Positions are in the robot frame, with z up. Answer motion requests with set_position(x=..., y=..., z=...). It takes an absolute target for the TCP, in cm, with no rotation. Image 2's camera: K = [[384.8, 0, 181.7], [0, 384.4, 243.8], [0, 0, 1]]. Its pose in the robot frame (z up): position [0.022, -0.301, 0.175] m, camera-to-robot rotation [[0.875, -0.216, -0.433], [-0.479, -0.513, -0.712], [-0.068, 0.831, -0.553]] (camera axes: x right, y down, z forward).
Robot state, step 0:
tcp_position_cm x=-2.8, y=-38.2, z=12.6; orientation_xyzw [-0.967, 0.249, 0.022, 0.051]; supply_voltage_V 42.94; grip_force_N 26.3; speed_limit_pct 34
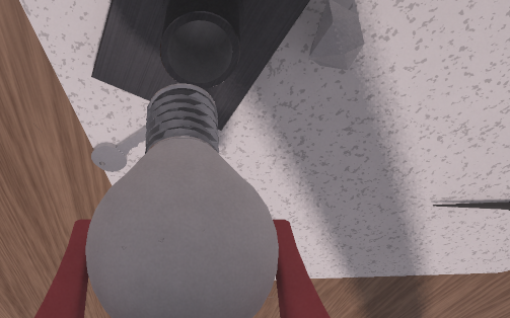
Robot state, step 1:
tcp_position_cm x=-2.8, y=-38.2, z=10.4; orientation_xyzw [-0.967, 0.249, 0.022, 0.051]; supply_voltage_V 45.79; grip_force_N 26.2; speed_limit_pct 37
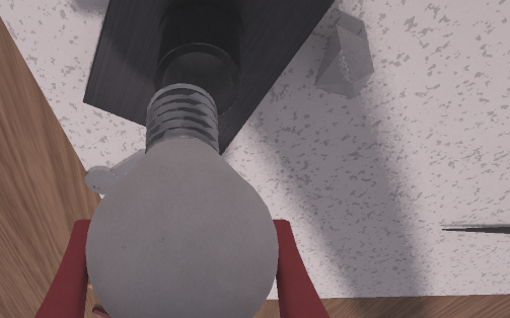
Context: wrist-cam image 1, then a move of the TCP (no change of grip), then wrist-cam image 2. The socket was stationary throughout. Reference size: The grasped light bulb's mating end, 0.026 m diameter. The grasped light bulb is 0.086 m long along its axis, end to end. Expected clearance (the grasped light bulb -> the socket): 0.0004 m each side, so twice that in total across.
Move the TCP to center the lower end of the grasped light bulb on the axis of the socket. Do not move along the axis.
set_position(x=-2.3, y=-38.3, z=10.4)
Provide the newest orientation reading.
[-0.967, 0.249, 0.022, 0.051]
